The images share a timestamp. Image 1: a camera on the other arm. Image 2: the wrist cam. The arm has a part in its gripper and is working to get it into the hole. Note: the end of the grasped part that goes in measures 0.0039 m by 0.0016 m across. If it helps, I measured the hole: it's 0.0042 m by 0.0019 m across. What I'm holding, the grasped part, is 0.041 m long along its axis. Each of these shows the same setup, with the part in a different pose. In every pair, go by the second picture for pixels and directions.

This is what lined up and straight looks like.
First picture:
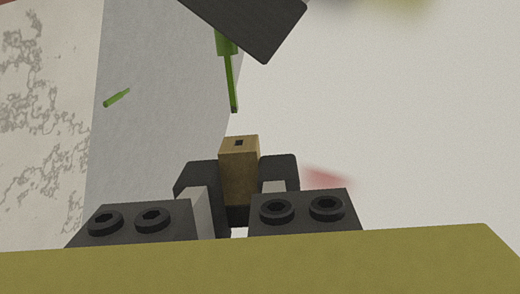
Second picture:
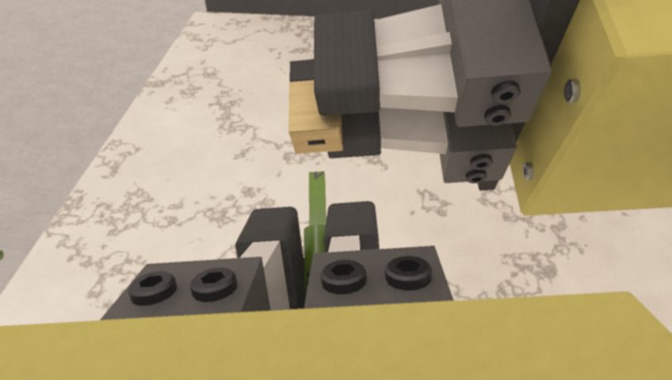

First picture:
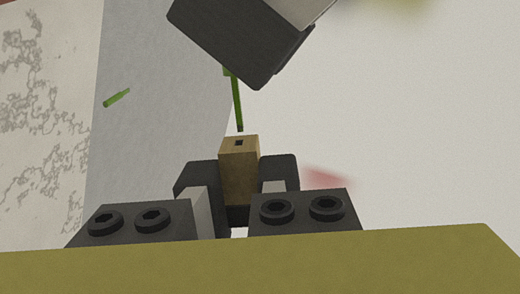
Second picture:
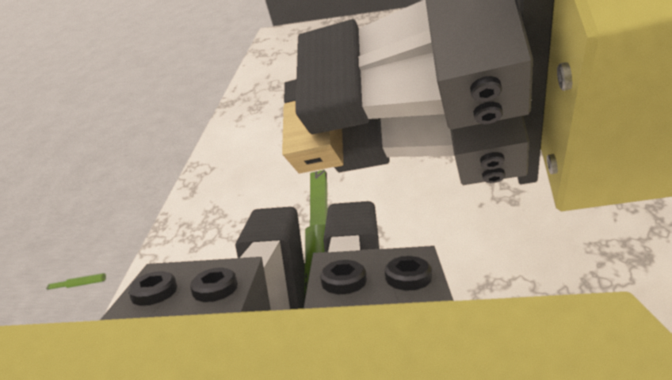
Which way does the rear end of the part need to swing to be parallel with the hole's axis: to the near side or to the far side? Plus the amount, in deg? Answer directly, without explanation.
Near side, 0.4°

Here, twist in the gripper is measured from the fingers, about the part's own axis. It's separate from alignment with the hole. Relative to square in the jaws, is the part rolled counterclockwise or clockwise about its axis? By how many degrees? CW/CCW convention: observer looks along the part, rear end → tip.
Counterclockwise, 16.8°

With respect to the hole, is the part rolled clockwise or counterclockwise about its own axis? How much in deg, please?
Counterclockwise, 3.2°

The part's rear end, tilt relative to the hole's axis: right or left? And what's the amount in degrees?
Left, 0.4°

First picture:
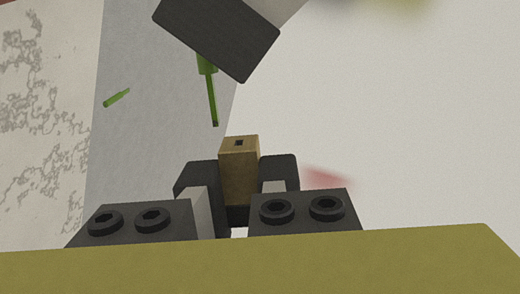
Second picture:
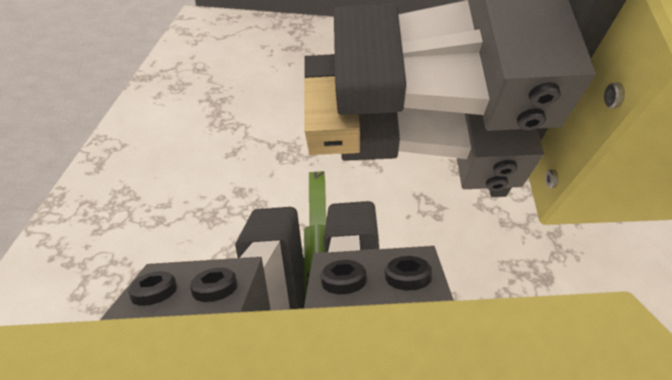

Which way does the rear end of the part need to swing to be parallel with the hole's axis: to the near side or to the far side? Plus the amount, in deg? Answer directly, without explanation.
0.0°

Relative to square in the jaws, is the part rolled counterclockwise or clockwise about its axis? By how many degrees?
0.0°

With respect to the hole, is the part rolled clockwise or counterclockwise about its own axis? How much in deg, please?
Counterclockwise, 2.5°

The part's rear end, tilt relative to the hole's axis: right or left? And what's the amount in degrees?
0.0°
